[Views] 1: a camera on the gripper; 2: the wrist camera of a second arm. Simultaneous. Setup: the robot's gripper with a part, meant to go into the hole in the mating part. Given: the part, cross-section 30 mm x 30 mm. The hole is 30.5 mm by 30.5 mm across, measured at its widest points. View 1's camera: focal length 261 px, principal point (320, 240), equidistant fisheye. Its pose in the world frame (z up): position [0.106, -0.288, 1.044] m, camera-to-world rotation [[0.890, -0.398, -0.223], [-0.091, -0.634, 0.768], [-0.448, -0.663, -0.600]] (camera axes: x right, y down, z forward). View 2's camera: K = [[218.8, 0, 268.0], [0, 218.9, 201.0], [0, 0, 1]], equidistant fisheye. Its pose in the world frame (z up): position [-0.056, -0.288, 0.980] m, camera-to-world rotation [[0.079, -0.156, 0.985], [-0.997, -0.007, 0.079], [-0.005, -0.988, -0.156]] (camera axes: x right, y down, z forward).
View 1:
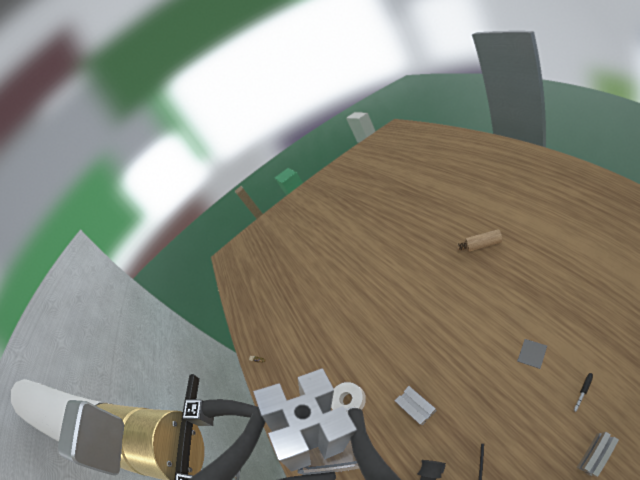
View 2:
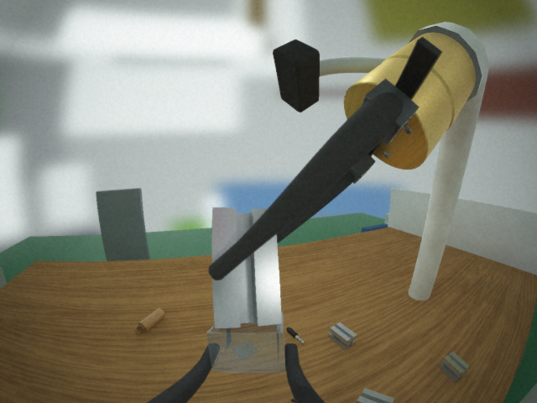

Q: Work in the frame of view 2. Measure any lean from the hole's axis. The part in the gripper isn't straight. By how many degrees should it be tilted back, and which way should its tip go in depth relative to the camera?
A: 7°, tip away from the camera

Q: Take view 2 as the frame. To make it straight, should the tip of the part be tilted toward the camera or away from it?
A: The tip should be tilted 7° away from the camera.

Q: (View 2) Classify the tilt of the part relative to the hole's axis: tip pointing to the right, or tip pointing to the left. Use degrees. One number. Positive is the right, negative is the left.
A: -1

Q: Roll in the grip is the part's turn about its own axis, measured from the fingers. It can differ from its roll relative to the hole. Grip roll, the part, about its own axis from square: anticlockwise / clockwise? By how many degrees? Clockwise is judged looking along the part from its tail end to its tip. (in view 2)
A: 23 deg anticlockwise

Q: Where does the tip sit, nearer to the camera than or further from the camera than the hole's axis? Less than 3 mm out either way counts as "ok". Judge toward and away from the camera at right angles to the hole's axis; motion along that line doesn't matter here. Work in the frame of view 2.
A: Nearer

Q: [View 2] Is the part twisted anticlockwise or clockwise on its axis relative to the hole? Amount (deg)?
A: 18 deg anticlockwise

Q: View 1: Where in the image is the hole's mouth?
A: (327, 439)

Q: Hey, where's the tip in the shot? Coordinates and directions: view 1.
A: (306, 439)

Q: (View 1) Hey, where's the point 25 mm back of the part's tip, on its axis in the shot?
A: (305, 429)

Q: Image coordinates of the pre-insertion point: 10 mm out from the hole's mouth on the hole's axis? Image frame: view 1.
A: (326, 436)

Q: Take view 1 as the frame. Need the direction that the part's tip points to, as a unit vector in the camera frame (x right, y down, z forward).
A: [-0.02, 0.82, 0.57]

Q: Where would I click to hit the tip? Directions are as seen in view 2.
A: (244, 320)

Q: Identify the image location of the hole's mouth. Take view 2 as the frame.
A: (249, 321)

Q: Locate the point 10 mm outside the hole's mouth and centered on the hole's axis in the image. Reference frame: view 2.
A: (248, 304)

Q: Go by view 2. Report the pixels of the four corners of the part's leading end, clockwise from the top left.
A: (213, 316), (265, 313), (281, 323), (214, 328)

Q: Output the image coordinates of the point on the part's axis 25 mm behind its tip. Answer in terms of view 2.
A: (241, 272)

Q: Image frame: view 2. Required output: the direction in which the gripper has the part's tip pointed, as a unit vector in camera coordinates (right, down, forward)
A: [0.05, 0.94, -0.33]

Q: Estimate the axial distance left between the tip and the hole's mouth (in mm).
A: 4.4

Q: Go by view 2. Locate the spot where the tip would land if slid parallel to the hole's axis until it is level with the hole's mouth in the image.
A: (244, 328)

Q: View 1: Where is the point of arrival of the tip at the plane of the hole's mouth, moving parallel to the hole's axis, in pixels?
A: (307, 440)

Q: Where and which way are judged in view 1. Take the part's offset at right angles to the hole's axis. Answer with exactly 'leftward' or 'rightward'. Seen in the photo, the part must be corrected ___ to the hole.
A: rightward

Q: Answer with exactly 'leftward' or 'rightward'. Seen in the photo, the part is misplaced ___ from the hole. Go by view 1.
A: leftward

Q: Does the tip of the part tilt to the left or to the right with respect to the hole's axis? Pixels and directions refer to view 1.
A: Left

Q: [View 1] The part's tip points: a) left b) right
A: a
